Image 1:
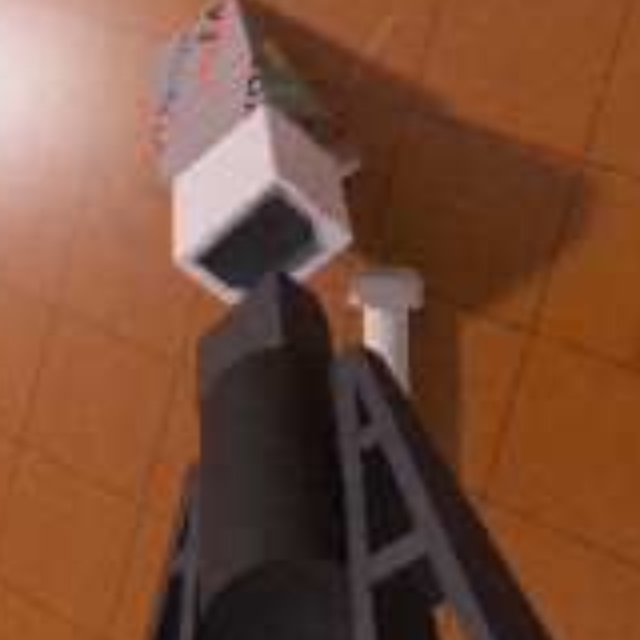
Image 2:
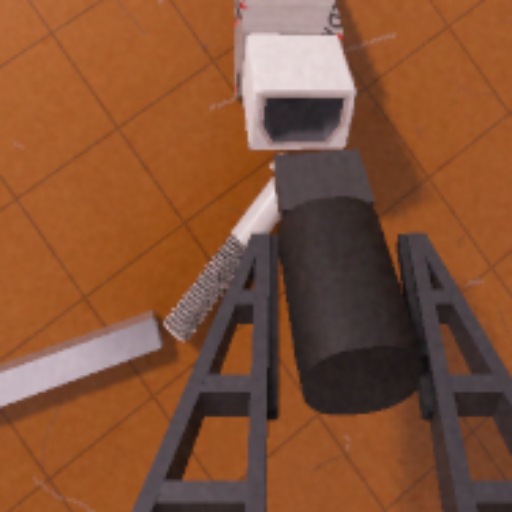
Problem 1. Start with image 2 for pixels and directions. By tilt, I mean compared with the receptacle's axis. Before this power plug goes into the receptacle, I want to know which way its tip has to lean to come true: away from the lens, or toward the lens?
Toward the lens
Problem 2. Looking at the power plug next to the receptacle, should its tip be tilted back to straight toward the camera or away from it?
Its tip should be tilted back toward the camera.
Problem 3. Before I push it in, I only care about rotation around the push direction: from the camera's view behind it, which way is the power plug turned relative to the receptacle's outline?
Counterclockwise
